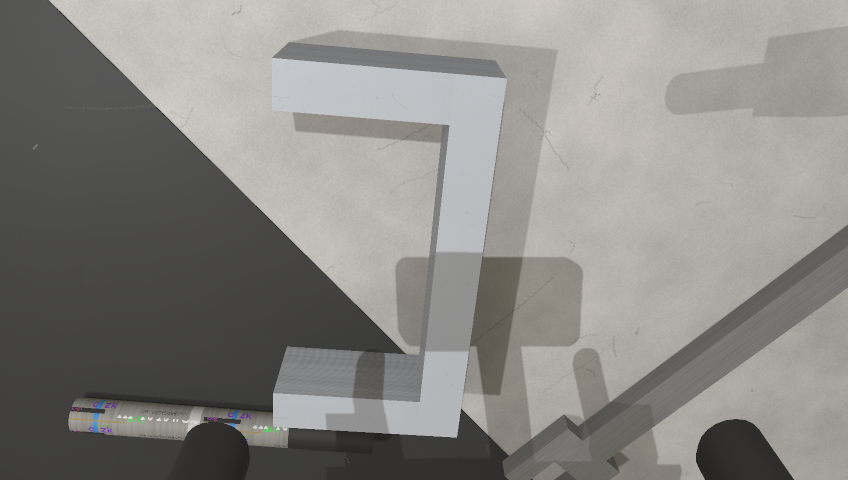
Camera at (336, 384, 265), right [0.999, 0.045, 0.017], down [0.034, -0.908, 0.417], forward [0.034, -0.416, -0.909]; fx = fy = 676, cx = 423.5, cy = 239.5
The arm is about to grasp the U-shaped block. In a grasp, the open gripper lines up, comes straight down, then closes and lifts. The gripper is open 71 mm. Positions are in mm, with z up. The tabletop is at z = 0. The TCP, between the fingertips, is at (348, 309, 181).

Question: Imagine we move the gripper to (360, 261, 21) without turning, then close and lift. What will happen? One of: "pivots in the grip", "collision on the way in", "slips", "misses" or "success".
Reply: success

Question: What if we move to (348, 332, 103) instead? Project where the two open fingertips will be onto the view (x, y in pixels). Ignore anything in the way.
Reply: (312, 157) and (595, 157)

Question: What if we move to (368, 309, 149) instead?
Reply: (383, 338) and (729, 337)

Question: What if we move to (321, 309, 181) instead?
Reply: (74, 441) and (523, 438)

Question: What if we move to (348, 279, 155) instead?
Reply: (286, 475) and (618, 472)
